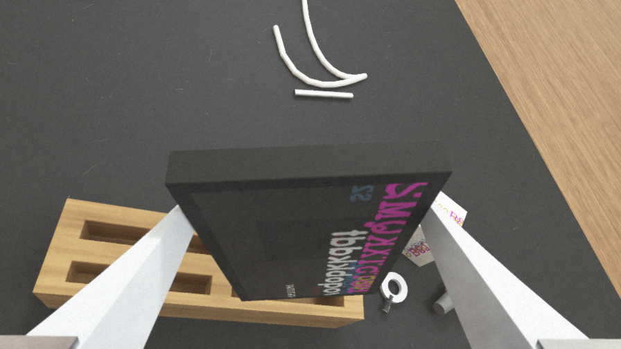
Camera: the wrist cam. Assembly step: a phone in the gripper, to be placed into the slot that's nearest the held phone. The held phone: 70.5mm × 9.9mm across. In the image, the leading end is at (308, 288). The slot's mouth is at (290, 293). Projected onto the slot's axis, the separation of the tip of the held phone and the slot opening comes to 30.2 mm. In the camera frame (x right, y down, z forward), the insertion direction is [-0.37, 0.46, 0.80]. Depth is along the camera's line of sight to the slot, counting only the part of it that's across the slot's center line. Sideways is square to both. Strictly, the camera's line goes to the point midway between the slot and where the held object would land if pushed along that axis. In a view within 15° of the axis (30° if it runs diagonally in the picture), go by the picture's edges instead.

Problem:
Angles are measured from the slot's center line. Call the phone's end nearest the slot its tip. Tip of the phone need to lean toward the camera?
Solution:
Yes
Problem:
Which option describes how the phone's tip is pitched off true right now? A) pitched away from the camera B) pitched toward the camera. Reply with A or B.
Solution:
A
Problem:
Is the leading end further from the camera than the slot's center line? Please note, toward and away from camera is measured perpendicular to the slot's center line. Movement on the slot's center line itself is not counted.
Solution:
No
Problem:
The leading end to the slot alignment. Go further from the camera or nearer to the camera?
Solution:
Further
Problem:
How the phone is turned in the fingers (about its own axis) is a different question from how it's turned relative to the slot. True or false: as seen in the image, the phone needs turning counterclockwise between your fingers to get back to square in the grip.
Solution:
False
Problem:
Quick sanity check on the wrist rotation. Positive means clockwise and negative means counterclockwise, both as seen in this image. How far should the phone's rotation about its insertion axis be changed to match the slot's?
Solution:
3.4°
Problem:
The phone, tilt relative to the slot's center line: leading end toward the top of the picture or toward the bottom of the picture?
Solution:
Down
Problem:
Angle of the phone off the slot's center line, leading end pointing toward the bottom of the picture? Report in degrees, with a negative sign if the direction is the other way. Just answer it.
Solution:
12.5
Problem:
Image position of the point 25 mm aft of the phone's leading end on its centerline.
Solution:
(308, 275)
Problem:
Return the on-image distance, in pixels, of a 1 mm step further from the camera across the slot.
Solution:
1.6
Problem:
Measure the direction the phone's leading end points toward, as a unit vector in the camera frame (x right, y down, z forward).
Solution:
[-0.01, 0.51, 0.86]
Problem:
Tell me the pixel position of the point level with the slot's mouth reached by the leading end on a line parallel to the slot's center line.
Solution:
(289, 299)
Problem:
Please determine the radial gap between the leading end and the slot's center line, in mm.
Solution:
3.9
